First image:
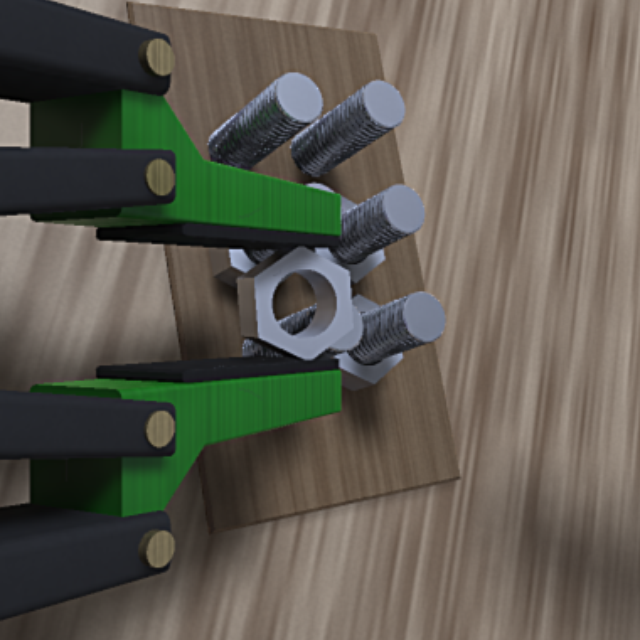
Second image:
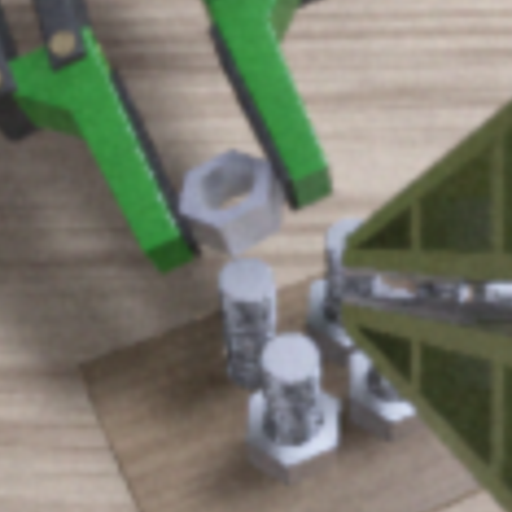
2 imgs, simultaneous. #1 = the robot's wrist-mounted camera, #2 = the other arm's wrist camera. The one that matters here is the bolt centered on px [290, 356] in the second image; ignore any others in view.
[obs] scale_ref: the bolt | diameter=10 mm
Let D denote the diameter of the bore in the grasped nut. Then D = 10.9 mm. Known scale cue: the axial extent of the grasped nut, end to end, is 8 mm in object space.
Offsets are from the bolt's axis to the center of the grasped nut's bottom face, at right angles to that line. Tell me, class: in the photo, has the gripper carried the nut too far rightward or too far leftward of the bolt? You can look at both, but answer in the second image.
It has carried it too far leftward.

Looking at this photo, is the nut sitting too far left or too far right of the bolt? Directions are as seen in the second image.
It's sitting too far left.

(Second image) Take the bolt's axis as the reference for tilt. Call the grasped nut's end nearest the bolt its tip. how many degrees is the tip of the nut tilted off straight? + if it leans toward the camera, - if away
+3.0°

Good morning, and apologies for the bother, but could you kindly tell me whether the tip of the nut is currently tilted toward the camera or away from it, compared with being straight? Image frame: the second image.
Toward

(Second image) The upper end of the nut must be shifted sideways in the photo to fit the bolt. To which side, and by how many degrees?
Right, 14.7°

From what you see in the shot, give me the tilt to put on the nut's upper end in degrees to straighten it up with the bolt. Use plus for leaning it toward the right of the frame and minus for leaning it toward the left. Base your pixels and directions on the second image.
14.7°

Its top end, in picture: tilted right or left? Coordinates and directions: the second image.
left

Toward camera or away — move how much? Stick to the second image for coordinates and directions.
28.8 mm toward the camera.

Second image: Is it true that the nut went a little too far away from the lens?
Yes

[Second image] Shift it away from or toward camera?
Toward
